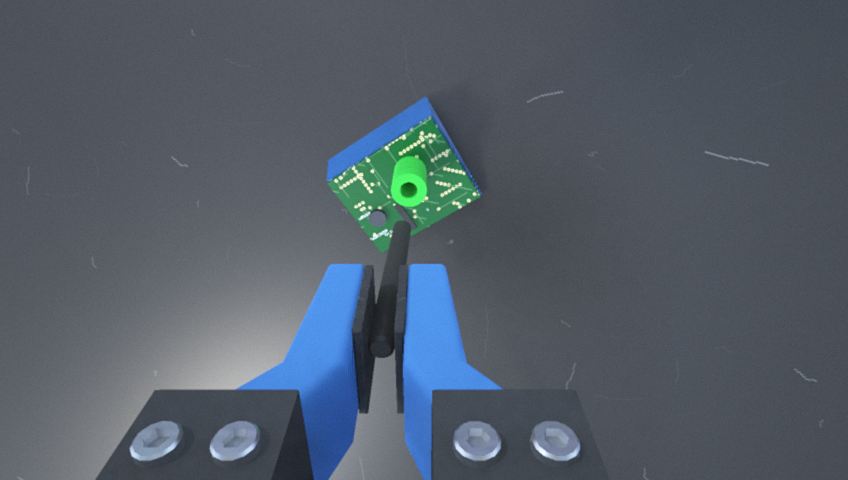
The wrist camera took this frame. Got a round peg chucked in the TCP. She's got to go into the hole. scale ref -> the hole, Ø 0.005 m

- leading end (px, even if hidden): (402,227)
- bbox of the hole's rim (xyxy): [400, 182, 417, 198]
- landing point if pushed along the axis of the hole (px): (404,201)
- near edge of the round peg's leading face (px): (402,221)
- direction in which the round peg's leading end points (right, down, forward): [0.03, -0.44, 0.90]

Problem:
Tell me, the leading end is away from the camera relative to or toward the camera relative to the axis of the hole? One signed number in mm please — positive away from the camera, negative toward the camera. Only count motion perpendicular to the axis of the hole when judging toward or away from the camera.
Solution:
+3.4
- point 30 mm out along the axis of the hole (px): (405,240)

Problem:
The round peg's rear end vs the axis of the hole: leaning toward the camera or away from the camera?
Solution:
toward
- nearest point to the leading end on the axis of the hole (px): (407,215)
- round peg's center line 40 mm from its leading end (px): (385,318)
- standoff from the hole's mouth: 17.0 mm
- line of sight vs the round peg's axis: 25 degrees

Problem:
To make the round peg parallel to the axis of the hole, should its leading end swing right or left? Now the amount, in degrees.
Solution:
left, 2 degrees

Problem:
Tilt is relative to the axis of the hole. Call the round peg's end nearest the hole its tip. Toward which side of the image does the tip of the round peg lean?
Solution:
Right
